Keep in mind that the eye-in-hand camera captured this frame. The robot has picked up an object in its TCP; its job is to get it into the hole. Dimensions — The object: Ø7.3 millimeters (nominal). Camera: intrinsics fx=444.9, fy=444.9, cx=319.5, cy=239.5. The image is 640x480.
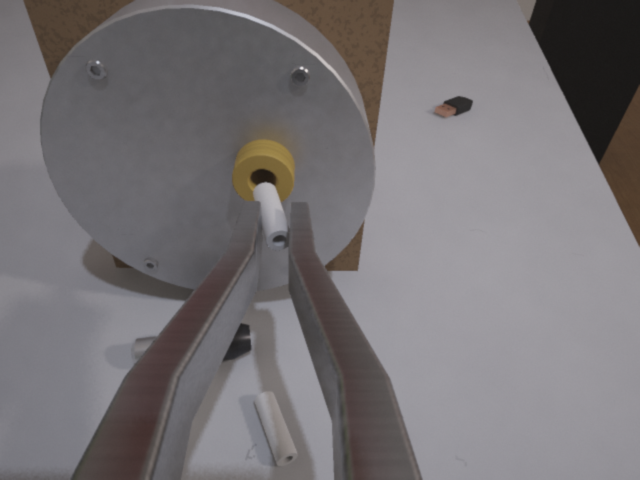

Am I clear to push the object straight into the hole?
No. Swing the object's tail end 13° left and 3° away from the camera, pivoting on its leading end. Shift the object 1 mm left and 1 mm toward the camera. Then guide it straight in.
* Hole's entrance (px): (263, 181)
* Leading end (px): (264, 192)
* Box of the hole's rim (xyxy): [249, 170, 276, 193]
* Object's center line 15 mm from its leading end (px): (273, 221)
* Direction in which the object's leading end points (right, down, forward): [-0.26, -0.62, 0.74]
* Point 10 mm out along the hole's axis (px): (260, 199)
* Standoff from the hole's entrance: 5 mm
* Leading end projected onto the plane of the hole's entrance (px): (266, 183)
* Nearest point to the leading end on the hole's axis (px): (261, 190)
